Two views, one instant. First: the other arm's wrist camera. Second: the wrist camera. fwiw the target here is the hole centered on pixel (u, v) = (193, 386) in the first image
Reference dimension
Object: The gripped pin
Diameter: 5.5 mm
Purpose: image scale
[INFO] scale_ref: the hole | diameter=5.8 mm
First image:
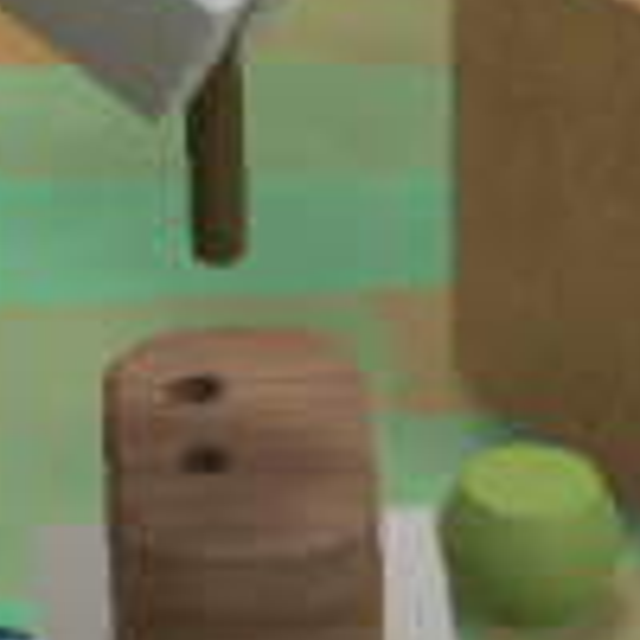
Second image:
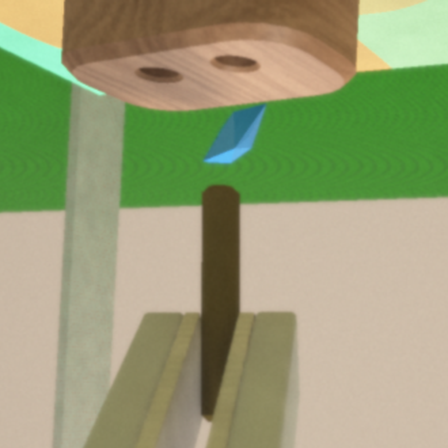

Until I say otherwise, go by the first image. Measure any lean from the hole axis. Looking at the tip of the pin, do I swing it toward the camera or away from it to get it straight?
Away
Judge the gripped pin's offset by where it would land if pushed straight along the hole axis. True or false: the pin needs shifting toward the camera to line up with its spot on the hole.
False
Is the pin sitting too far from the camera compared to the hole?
No
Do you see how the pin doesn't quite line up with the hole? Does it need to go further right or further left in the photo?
It needs to go further left.
